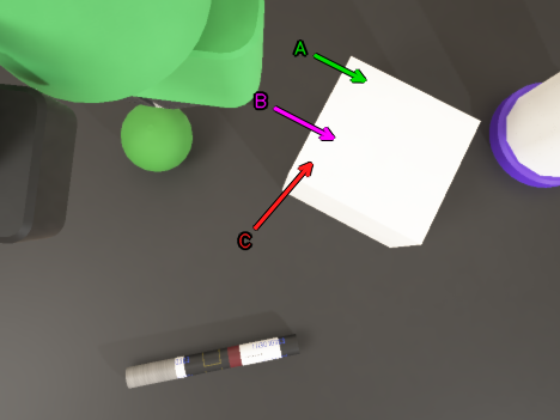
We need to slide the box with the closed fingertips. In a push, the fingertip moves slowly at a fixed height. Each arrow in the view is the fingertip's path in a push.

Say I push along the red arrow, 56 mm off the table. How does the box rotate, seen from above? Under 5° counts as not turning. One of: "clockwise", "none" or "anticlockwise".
clockwise
